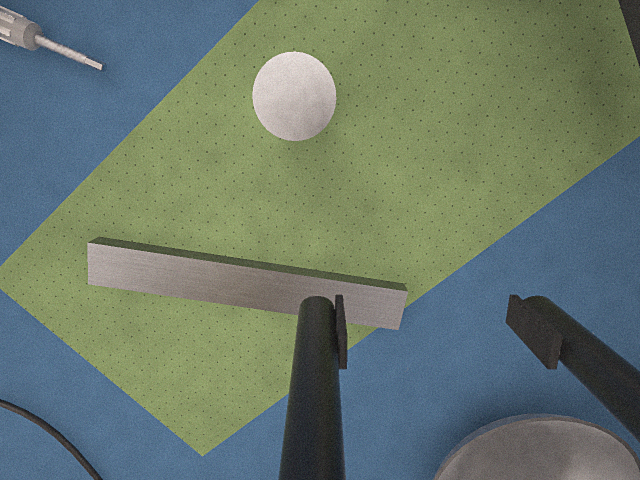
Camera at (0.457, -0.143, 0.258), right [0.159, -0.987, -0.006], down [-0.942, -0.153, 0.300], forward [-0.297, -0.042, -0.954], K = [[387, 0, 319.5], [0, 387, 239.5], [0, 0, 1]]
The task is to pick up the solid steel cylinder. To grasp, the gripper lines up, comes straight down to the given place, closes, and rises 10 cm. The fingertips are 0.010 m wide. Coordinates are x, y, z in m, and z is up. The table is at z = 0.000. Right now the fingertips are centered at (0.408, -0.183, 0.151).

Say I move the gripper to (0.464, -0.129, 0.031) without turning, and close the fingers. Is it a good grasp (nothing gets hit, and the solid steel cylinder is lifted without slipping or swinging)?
Yes.

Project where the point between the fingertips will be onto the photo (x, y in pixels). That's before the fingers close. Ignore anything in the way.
(299, 101)
